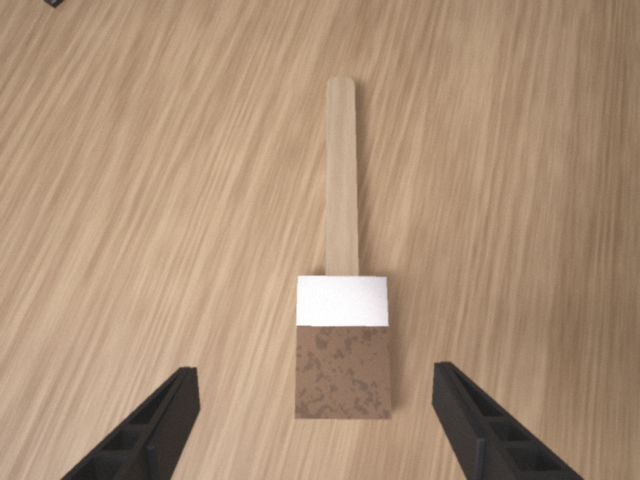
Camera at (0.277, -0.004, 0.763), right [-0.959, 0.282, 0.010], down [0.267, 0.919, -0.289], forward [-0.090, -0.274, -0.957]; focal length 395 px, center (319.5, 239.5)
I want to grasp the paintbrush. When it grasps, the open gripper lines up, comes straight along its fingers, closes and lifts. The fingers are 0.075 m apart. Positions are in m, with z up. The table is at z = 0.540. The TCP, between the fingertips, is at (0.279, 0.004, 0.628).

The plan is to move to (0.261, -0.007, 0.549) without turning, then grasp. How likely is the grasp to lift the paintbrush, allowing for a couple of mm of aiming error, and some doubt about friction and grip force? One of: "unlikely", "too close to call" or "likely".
likely
